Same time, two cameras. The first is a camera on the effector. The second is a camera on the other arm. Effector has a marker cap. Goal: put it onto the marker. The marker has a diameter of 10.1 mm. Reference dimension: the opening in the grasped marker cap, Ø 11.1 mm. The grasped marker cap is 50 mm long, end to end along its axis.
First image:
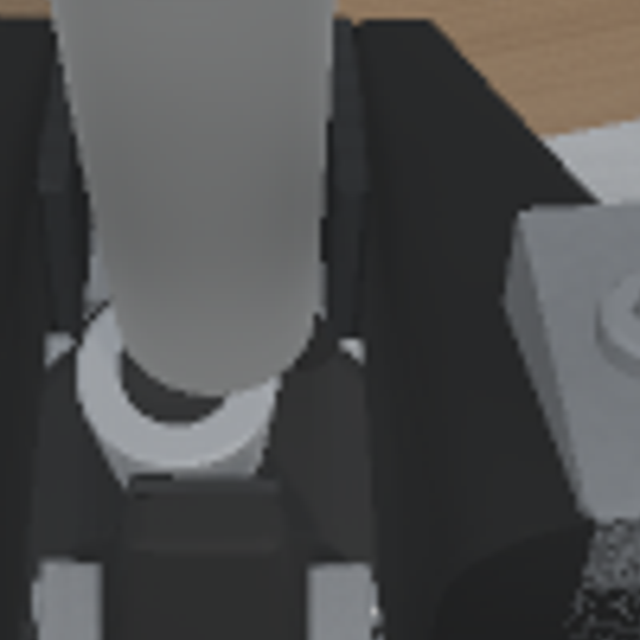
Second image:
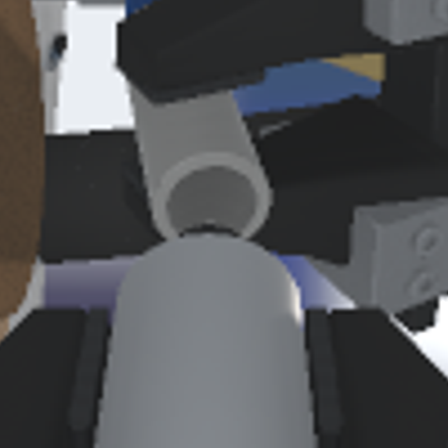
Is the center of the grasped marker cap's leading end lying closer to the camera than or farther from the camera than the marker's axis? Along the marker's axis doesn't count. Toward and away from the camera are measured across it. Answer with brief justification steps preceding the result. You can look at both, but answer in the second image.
The second image: leading end at (212, 205), marker at (210, 233)
The first image: leading end at (215, 308), marker at (173, 340)
Let g be the gap along the axis, d the offset away from the second image's camera, and s the offset to the right in the second image
s ≈ 0.1 mm
In the second image it looks 3.4 mm out along the axis: 0.54 g - 0.84 d = 3.4
In the first image it looks 3.2 mm across the axis (right is positive): 1.0 d - 0.09 s = 3.2
Solving: g = 11.3 mm, d = 3.2 mm
Final answer: farther
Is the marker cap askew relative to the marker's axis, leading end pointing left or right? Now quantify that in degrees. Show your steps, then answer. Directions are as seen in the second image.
Leading end at (212, 205)
20 mm back along its center line: (189, 128)
If it were straight, that would be at (213, 131)
The difference has a component of 24.5 px left
At about 7.29 px/mm, that's 24.5 / 7.29 = 3.4 mm
Its tail end leans asin(3.4 / 20) = 10° that way, so its leading end points right
Final answer: right, 10 degrees
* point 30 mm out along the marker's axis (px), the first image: (162, 236)
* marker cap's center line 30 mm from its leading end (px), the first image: (200, 99)
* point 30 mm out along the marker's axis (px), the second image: (213, 114)
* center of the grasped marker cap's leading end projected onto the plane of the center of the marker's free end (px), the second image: (211, 258)
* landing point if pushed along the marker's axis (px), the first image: (214, 341)
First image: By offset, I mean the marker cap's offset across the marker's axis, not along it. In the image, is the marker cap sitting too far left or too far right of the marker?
Right
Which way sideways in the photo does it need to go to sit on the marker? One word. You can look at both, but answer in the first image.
left
